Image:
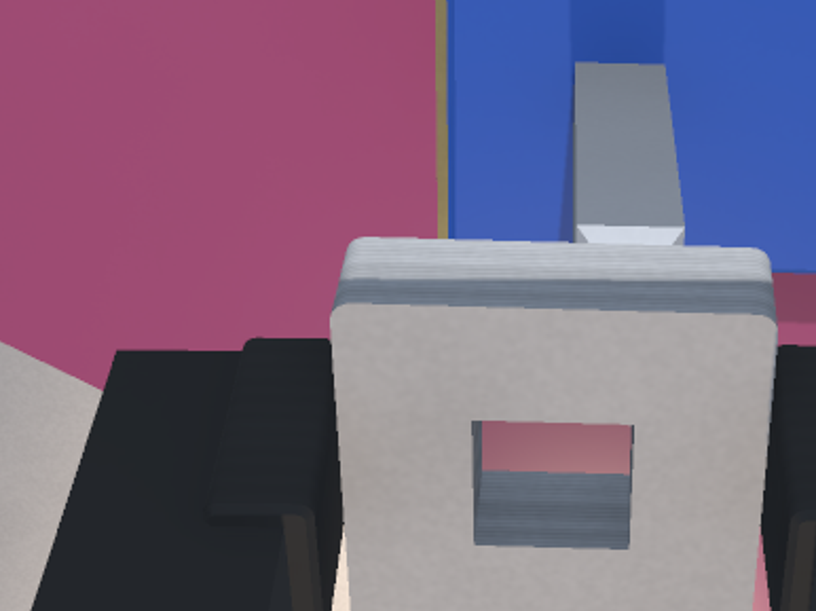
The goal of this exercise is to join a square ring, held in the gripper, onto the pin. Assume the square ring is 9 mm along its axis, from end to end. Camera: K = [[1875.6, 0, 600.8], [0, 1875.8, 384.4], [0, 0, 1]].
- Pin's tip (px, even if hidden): (629, 284)
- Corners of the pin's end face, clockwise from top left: (596, 253), (663, 255), (660, 314), (594, 313)
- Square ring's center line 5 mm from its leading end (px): (554, 453)
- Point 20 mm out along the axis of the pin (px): (635, 390)
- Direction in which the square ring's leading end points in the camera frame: [0.01, -0.58, 0.82]
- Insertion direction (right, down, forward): [-0.01, -0.50, 0.86]
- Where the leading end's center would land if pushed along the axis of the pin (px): (559, 180)
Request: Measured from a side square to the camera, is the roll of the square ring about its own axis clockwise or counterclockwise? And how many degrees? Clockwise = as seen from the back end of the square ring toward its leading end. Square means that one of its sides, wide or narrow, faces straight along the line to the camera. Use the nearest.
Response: 2° counterclockwise
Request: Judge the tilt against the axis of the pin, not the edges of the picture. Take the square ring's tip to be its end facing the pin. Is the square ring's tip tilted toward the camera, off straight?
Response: Yes.
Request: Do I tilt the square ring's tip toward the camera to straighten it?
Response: No.
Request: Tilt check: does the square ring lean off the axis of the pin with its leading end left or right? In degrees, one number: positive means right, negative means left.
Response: 2
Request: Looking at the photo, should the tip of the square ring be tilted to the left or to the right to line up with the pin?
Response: To the left.
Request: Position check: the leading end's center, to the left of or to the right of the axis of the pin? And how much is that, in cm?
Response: 0.63 cm left
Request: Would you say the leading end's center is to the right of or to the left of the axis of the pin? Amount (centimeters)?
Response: 0.63 cm left
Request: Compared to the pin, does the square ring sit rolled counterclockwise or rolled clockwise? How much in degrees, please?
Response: 1° counterclockwise
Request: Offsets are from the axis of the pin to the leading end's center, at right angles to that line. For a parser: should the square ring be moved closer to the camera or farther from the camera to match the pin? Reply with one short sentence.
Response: It should be moved farther from the camera.
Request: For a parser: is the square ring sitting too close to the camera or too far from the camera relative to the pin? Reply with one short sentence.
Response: It is too close to the camera.
